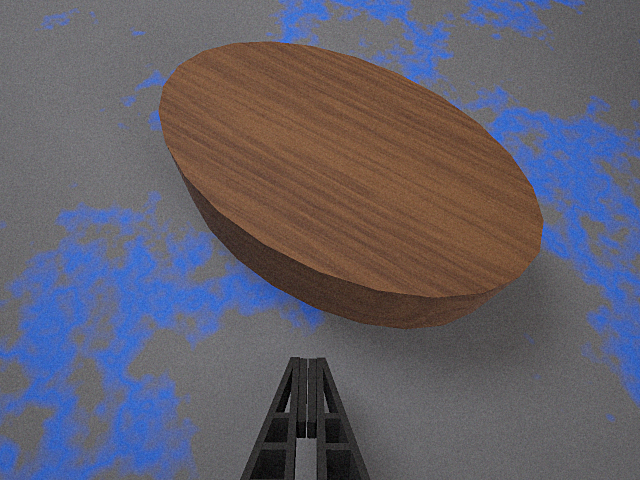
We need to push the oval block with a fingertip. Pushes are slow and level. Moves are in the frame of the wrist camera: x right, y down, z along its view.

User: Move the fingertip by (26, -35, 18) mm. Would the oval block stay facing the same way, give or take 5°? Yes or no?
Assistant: No
